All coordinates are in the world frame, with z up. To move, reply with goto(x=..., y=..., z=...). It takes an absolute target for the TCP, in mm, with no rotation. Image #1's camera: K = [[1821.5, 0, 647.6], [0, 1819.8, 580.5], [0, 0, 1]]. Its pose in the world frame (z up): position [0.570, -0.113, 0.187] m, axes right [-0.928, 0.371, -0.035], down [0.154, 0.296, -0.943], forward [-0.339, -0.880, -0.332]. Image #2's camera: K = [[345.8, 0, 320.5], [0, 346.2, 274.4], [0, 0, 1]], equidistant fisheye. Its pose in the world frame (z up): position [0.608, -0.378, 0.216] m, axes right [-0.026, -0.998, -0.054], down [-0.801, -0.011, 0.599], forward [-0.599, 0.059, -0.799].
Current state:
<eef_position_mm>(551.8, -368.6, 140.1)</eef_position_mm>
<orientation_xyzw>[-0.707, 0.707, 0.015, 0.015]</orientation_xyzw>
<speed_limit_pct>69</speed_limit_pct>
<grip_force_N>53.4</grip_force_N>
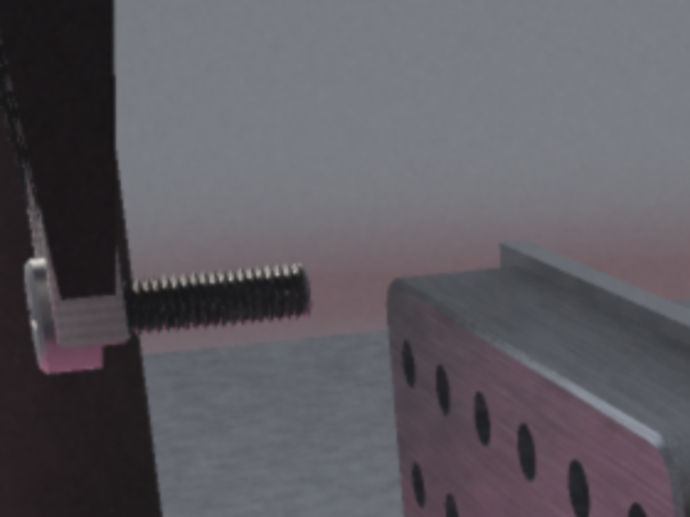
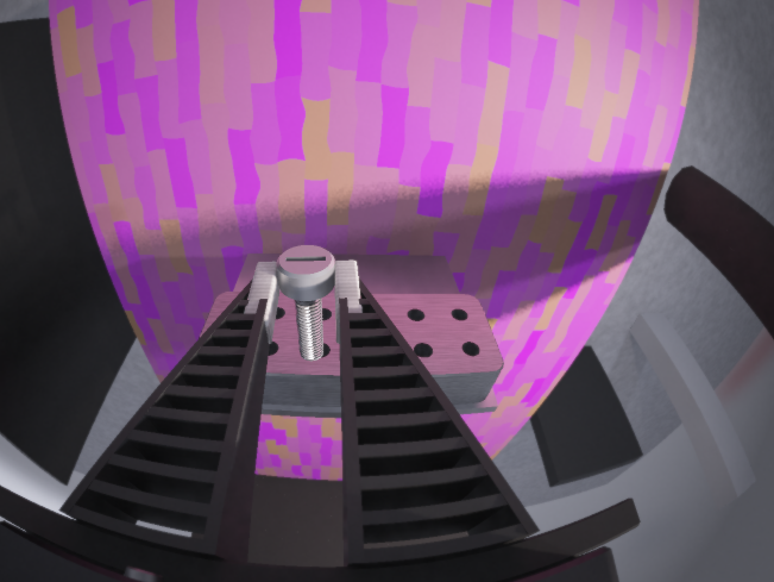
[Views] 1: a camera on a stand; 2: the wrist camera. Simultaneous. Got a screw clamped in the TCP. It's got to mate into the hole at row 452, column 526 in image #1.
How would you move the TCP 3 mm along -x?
goto(x=548.8, y=-368.6, z=140.1)

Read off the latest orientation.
[-0.707, 0.707, 0.015, 0.015]
